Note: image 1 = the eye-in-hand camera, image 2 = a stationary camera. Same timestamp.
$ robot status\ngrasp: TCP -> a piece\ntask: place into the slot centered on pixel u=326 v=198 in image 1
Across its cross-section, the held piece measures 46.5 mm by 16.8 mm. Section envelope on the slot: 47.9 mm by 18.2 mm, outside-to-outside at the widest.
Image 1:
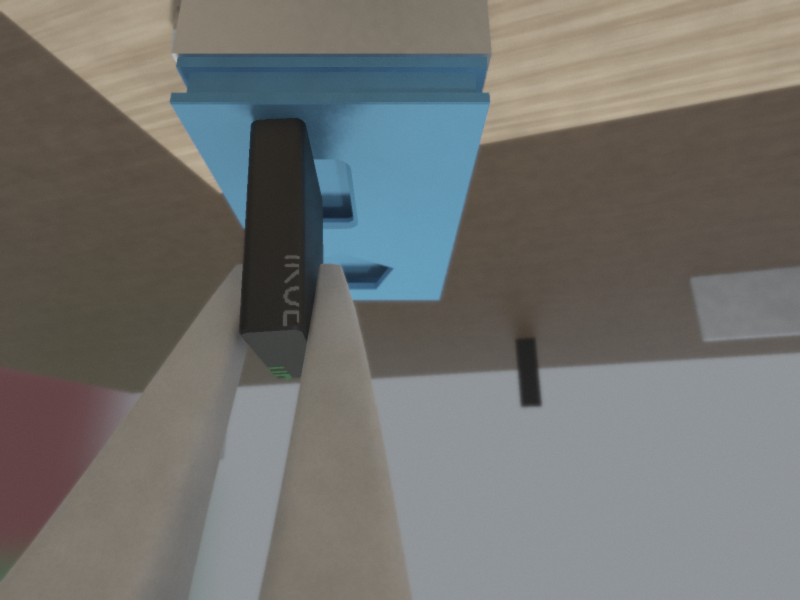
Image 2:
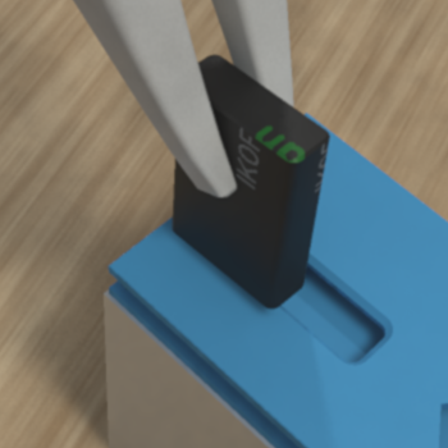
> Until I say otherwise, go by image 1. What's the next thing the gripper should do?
Tilt the piece's tail end 3 deg left and 5 deg farther from the camera, pivoting on its leading end. Move the piece 13.8 mm right and 24.7 mm farther from the camera. Then guide it straight in.

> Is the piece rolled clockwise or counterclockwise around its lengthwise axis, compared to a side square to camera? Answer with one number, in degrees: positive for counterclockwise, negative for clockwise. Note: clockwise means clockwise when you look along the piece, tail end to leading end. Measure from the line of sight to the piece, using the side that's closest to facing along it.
11
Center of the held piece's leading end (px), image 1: (290, 165)
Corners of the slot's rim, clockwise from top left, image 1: (292, 162), (344, 162), (354, 226), (312, 226)
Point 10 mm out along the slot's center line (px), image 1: (325, 220)
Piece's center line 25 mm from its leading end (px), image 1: (289, 228)
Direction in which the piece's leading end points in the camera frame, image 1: [-0.07, -0.91, 0.40]
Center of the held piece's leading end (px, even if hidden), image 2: (236, 256)
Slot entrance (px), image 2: (316, 297)
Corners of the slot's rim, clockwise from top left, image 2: (242, 267), (280, 235), (391, 328), (353, 364)
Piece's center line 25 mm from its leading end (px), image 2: (242, 205)
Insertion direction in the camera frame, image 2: [-0.06, 0.59, 0.80]
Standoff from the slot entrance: 3.2 mm
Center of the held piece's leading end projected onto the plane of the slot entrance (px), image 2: (236, 262)
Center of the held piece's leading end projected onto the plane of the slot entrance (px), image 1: (291, 157)

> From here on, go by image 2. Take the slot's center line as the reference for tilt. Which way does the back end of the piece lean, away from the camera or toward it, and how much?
Away from the camera, 5 degrees.

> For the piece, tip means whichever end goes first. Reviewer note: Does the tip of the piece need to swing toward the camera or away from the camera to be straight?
The tip needs to swing 5° away from the camera.
